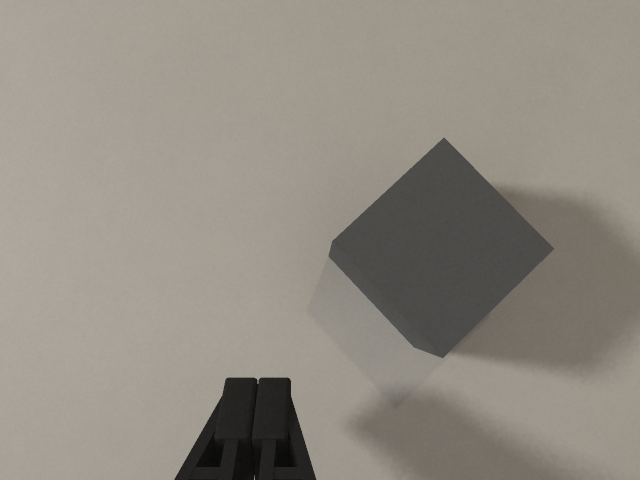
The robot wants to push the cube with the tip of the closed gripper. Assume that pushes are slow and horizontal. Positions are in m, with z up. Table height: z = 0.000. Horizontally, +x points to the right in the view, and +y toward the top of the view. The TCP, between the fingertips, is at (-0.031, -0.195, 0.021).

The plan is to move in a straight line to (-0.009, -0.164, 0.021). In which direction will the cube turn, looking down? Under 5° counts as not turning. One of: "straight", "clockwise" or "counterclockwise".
clockwise
